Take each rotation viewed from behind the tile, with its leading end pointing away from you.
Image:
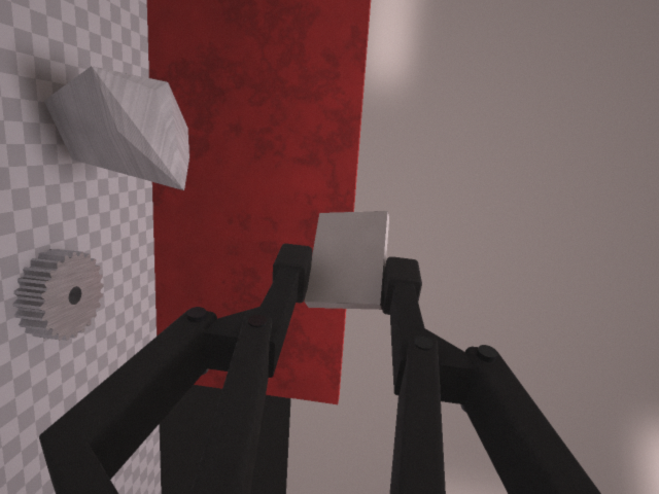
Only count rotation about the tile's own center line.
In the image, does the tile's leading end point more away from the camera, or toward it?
away

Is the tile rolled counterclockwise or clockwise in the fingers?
counterclockwise

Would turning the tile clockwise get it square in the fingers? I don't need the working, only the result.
yes
